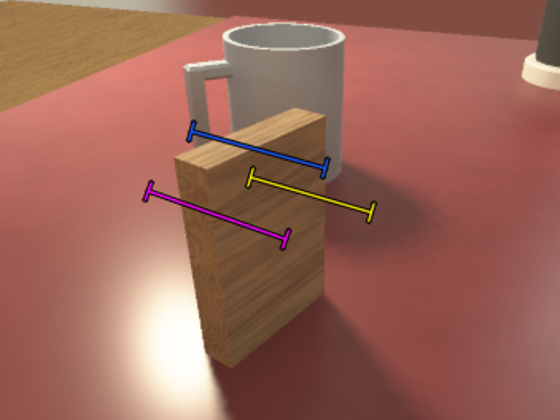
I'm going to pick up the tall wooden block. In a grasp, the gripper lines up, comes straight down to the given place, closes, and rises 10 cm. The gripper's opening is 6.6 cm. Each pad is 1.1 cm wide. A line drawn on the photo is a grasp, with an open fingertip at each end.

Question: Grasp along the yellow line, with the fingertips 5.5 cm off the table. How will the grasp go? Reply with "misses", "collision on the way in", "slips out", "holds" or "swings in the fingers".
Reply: holds
